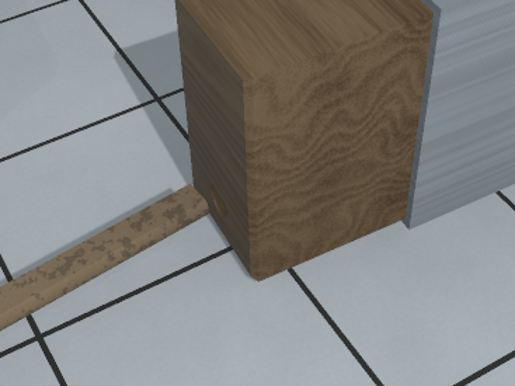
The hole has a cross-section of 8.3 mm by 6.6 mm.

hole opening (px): [219, 200]
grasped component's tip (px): [199, 198]
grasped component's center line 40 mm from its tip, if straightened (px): [25, 266]
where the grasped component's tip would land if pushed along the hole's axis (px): [214, 192]
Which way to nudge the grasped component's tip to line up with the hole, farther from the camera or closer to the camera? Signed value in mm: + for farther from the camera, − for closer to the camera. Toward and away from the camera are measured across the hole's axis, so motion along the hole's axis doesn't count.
-1.2
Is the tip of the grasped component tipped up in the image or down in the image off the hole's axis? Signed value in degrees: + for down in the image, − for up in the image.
-7
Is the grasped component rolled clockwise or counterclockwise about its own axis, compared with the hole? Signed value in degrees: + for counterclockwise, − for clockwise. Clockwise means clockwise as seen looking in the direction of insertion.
+3
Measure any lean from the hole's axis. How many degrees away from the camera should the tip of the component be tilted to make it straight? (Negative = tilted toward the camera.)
-3°
